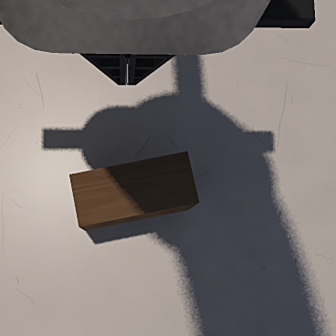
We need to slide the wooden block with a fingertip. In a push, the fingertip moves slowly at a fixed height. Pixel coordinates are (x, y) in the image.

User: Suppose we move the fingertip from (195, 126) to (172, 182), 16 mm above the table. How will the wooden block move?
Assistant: It slides, and turns clockwise by about 25° (seen from above).
